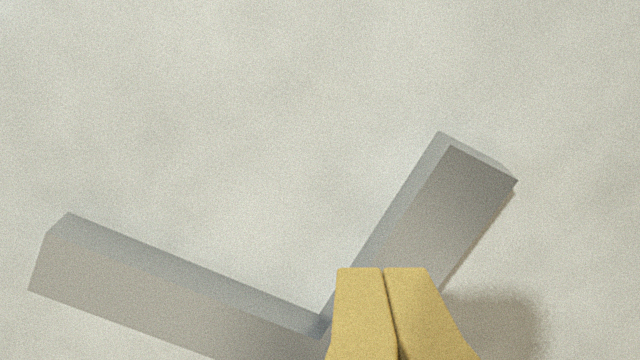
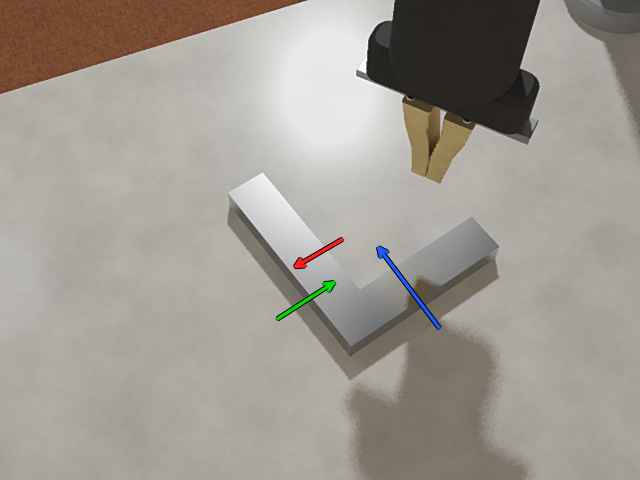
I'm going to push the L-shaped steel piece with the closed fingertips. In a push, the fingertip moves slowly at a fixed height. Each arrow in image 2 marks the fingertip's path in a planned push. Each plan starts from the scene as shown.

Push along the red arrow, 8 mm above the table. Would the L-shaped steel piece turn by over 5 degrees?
Yes

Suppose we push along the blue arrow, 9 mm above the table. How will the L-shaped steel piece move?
It slides, and turns counterclockwise by about 20° (seen from above).
